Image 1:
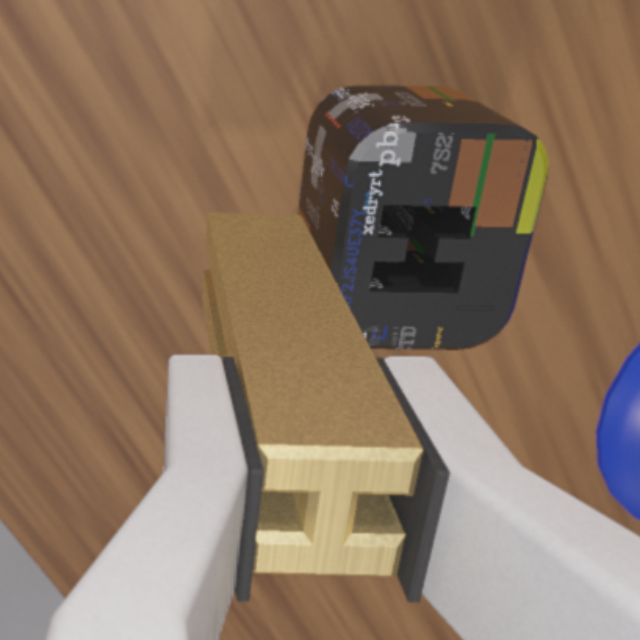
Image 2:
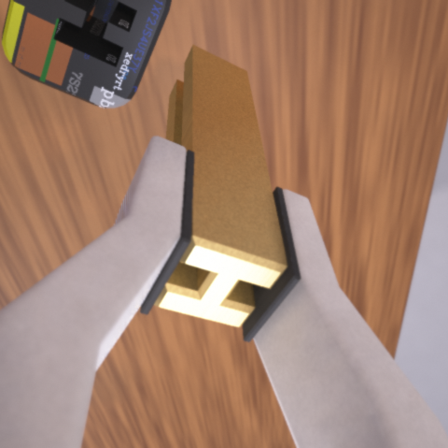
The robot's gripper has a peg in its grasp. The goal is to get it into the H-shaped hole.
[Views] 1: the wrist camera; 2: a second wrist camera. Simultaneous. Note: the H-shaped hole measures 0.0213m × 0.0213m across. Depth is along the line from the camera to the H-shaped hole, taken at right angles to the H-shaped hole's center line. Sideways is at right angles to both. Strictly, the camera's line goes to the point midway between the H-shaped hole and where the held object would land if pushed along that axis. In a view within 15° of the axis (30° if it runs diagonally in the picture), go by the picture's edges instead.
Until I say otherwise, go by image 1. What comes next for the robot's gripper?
Move the peg 33 mm right and 23 mm farther from the camera. Then slide it straight in.
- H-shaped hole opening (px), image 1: [421, 250]
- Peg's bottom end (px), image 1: [249, 255]
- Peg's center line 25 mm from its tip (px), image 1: [262, 298]
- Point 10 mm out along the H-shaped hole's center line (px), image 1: [435, 265]
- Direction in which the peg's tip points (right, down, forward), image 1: [0.02, -0.47, 0.88]
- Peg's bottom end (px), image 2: [207, 82]
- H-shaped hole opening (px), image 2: [94, 25]
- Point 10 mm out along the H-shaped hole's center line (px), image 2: [89, 35]
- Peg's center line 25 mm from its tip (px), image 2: [209, 115]
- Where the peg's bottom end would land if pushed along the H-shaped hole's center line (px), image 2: [207, 77]
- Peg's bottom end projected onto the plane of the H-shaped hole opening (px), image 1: [247, 249]
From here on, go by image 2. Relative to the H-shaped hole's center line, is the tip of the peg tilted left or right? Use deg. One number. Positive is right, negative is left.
-1.2
